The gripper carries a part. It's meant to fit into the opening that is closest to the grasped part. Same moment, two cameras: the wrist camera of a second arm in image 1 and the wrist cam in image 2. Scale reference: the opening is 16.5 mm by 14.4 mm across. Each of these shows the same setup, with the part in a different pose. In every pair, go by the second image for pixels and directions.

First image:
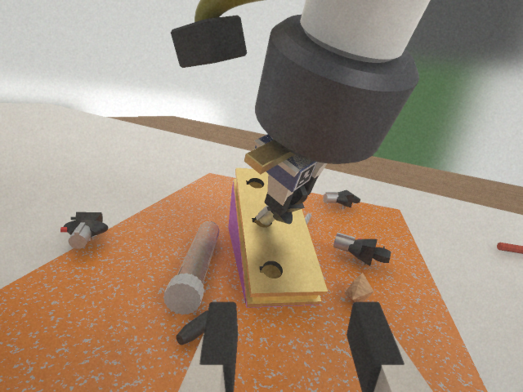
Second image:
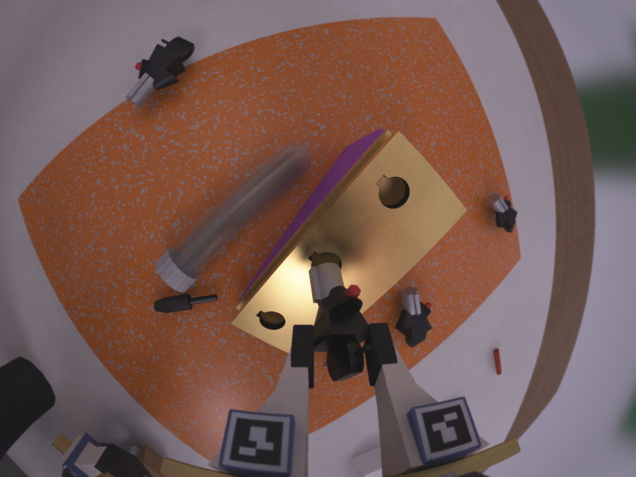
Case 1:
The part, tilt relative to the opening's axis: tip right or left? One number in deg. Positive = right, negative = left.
-2
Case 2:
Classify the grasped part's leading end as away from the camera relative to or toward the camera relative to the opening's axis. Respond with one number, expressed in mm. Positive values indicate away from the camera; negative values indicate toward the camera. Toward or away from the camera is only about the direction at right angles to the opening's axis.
0.4
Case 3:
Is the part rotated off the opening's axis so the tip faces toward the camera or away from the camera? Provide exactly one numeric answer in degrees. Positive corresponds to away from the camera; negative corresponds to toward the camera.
-23
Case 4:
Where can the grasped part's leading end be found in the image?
[326, 270]
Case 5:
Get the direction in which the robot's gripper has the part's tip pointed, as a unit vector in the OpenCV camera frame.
[-0.14, -0.75, 0.65]
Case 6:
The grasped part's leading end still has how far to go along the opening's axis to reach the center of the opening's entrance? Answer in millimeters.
3.7 mm

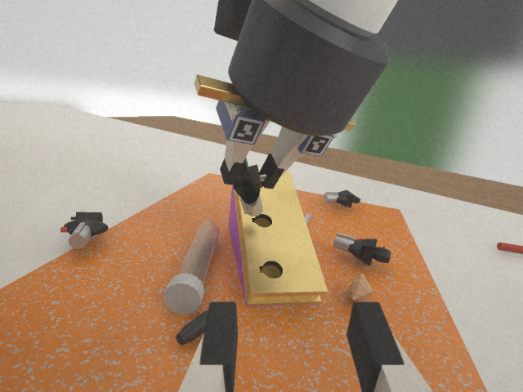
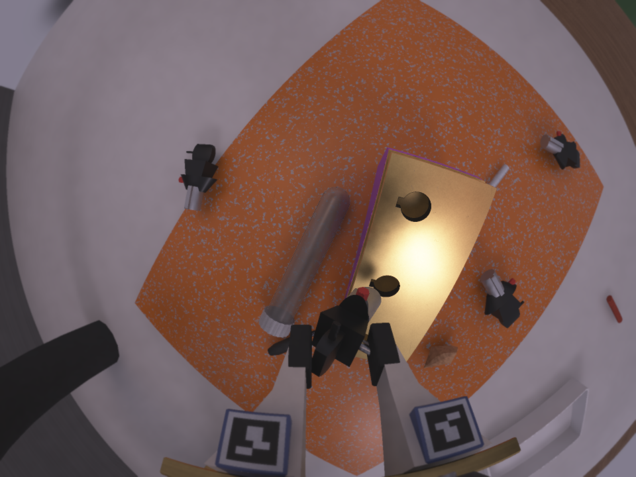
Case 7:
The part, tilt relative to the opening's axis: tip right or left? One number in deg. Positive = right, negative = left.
19
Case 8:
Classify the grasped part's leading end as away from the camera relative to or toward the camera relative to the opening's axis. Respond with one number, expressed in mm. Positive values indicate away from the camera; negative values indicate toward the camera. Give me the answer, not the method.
-2.2
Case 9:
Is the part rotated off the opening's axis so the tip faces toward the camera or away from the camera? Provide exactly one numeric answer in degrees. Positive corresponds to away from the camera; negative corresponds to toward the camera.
8
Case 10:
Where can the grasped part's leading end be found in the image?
[369, 297]
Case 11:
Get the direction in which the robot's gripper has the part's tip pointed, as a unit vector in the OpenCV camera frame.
[0.53, -0.31, 0.79]
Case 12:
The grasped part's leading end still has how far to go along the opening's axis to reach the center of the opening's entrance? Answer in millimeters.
12.1 mm
